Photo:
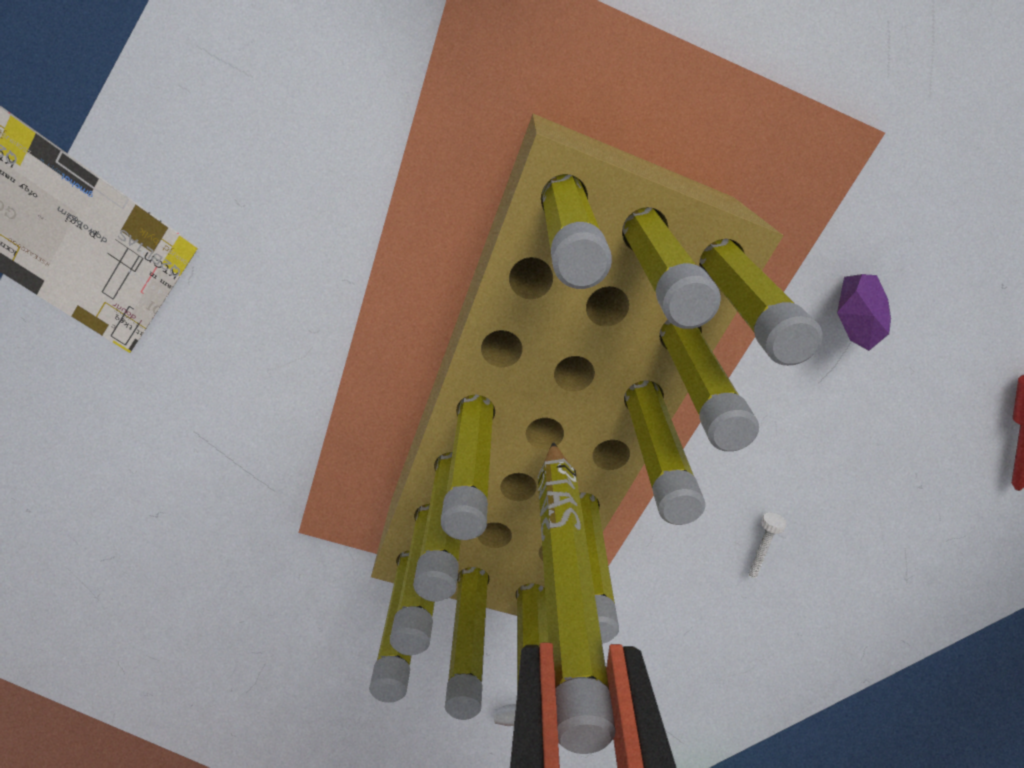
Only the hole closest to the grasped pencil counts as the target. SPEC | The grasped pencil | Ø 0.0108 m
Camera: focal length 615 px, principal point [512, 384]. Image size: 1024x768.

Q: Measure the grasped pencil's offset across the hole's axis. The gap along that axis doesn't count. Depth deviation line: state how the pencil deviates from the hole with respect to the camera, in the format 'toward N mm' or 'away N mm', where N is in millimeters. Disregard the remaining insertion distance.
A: toward 1 mm

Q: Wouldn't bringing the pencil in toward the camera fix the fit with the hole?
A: No

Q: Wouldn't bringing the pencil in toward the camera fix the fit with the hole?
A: No

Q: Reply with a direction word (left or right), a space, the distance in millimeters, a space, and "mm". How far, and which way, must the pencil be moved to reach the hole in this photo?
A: left 2 mm

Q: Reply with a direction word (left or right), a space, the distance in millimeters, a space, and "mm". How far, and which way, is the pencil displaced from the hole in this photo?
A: right 2 mm

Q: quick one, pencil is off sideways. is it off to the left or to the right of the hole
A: to the right
